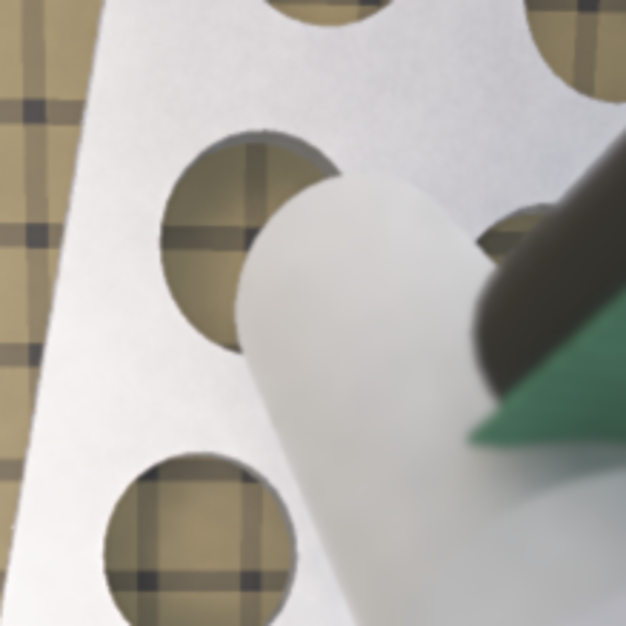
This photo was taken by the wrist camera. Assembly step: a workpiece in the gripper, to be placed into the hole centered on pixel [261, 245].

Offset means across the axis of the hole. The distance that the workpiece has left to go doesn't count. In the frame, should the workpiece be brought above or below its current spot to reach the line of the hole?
Above

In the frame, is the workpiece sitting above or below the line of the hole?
Below

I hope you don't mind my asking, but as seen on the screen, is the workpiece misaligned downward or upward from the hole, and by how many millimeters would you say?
Downward, 12.1 mm

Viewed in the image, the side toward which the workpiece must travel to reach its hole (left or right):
Left

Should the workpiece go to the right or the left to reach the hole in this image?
The left

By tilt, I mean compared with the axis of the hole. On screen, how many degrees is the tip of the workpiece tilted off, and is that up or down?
24°, up

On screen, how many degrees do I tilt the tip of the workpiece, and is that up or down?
24°, down

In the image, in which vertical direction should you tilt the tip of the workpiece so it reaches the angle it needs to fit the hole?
Down
